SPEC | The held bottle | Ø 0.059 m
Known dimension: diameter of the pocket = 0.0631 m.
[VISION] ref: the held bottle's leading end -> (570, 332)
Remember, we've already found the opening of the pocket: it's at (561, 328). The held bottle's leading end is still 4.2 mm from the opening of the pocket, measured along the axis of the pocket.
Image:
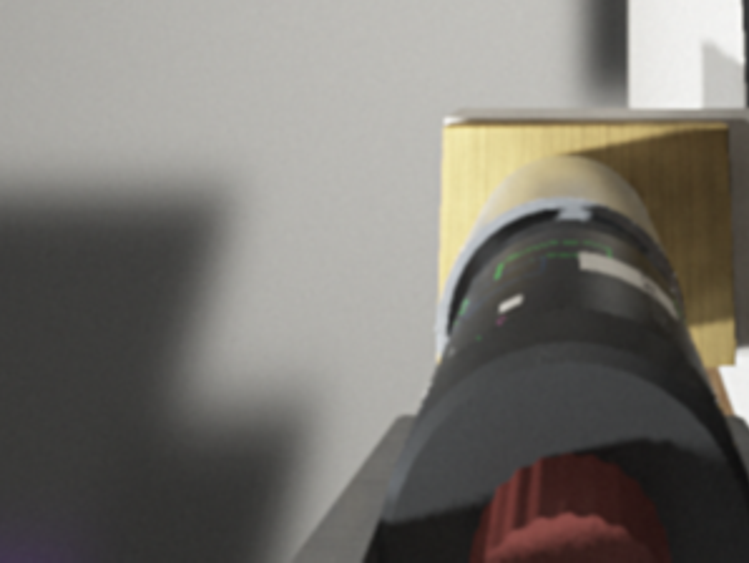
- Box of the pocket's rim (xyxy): [447, 208, 676, 453]
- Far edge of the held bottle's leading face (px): (568, 445)
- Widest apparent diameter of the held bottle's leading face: 221 px
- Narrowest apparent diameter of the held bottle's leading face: 204 px
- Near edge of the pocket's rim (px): (563, 207)
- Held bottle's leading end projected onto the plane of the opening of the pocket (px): (570, 324)
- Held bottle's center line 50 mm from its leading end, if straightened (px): (570, 460)
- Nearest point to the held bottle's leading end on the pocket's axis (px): (561, 335)

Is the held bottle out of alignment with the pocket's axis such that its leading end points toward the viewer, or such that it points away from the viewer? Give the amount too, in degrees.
0 degrees

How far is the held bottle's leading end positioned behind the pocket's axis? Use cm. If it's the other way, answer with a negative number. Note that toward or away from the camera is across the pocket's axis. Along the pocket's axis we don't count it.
-0.09
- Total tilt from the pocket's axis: 0 degrees
